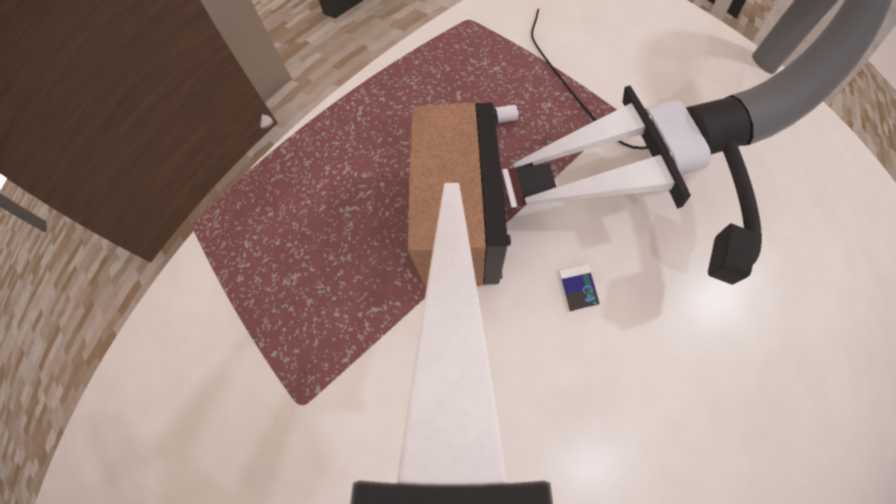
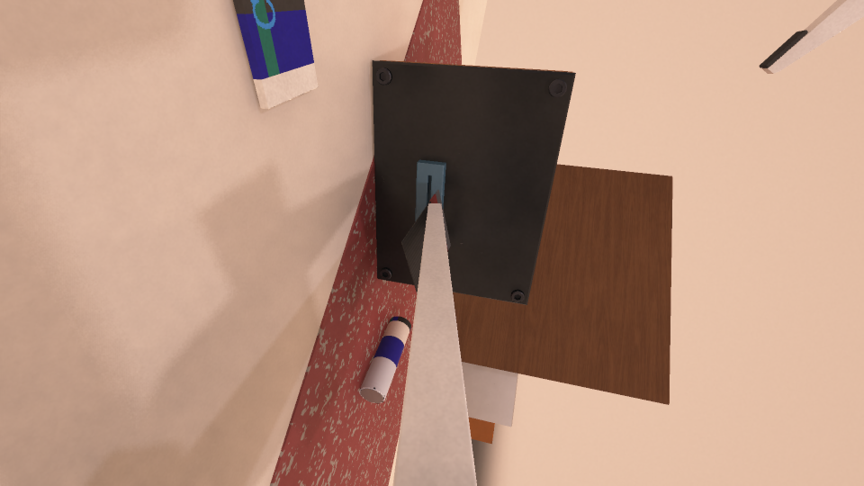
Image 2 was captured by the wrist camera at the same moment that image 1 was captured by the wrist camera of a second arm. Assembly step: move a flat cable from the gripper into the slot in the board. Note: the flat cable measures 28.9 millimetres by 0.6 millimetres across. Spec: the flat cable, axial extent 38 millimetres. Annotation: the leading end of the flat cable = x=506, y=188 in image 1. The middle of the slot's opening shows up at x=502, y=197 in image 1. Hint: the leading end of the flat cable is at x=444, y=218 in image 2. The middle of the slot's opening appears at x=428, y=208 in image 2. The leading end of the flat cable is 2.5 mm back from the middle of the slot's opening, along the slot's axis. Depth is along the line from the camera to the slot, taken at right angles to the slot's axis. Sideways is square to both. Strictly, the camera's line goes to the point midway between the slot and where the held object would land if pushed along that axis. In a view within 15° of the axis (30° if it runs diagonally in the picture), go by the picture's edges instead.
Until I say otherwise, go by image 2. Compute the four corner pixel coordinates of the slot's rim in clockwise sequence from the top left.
x=427, y=175, x=431, y=176, x=428, y=238, x=425, y=238

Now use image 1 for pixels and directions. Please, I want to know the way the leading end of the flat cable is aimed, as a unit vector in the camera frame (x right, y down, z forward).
[-0.98, 0.19, -0.12]

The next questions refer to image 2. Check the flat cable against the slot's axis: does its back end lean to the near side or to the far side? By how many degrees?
13° to the far side

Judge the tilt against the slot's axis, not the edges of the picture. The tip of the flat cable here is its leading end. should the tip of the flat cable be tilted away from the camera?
yes

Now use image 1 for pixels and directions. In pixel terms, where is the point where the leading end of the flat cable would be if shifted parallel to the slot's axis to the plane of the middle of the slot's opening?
x=503, y=188

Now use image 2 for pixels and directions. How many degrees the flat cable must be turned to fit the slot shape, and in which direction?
12° clockwise

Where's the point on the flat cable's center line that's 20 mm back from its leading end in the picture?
x=428, y=245

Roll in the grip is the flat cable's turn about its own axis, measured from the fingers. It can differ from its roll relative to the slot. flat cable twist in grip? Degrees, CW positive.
-12°

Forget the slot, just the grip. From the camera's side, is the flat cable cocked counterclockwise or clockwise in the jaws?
counterclockwise

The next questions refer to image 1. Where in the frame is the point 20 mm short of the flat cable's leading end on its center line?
x=532, y=184

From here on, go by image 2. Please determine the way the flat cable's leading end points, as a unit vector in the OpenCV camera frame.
[0.33, -0.57, 0.75]

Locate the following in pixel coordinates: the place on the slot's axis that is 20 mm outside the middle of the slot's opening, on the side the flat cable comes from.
x=416, y=226

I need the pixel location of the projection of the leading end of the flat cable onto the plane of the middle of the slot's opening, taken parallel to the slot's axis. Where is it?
x=445, y=216

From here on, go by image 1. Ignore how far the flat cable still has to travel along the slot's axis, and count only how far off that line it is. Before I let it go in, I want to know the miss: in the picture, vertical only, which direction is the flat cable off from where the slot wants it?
Up

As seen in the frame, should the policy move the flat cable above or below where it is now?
Below
